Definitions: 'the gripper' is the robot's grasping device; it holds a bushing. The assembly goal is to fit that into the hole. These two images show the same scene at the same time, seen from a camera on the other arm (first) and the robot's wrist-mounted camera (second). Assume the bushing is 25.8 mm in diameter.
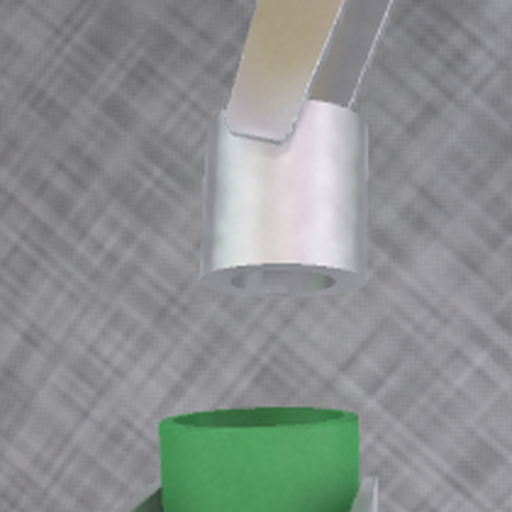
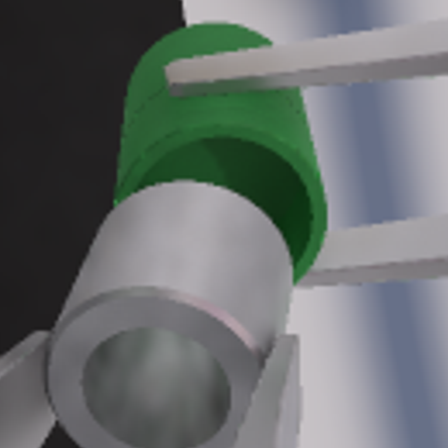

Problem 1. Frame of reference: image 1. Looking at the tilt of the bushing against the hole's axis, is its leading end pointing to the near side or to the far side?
Near side
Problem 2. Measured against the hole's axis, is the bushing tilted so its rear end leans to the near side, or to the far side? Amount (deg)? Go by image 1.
9° to the far side
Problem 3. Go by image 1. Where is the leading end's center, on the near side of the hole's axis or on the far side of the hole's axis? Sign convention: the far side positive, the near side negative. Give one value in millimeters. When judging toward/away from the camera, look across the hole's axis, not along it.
3.4
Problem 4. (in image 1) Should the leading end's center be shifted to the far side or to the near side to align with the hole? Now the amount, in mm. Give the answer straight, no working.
3.4 mm to the near side
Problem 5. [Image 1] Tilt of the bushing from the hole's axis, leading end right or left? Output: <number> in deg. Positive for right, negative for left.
-2
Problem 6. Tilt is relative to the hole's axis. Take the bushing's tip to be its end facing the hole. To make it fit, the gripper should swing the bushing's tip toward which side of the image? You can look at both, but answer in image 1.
Right
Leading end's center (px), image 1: [283, 282]
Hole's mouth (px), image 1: [258, 416]
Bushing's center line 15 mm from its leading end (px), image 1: [285, 189]
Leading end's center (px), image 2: [191, 273]
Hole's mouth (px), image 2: [220, 222]
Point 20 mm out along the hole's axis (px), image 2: [225, 292]
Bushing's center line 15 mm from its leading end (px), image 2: [172, 337]
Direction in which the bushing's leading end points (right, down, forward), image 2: [0.00, -0.52, 0.86]
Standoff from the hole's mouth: 20.4 mm
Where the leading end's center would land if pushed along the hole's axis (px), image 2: [190, 202]
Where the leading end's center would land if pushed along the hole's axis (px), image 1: [285, 413]
